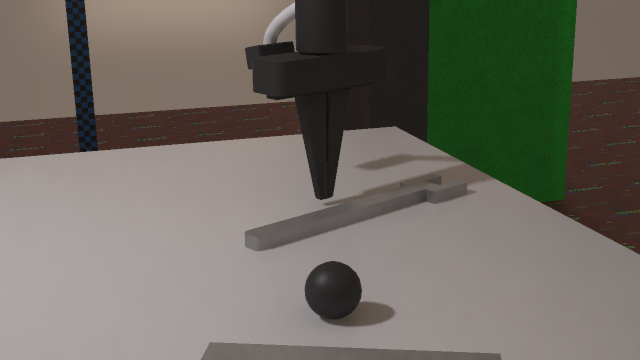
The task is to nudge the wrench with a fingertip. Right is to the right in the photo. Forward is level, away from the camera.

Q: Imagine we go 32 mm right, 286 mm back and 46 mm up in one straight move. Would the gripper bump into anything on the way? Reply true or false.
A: false
